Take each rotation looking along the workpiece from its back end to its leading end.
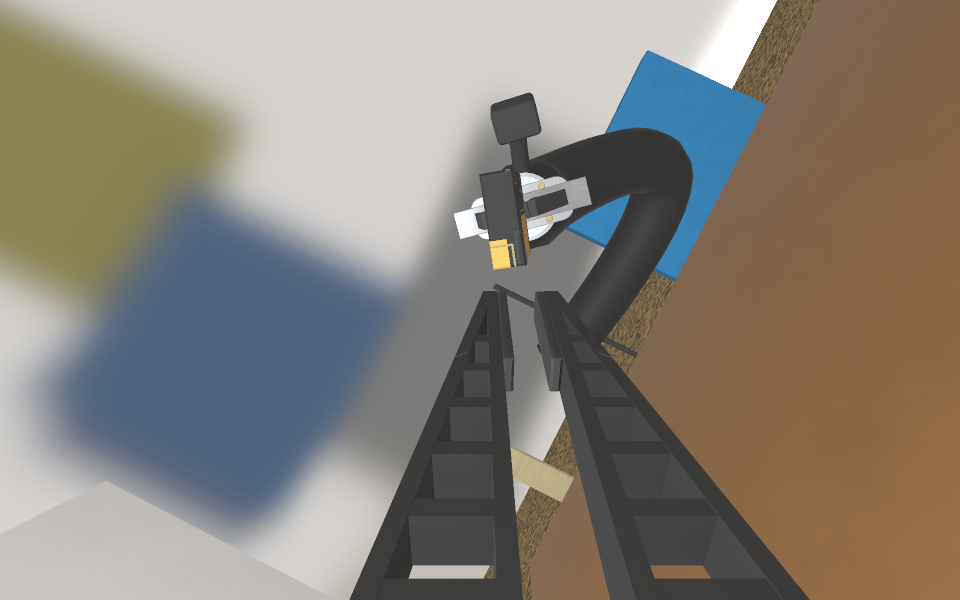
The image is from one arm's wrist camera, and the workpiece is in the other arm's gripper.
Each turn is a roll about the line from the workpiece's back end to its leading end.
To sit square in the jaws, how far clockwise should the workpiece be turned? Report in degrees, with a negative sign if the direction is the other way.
6
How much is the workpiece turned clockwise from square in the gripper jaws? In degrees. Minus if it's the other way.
-6
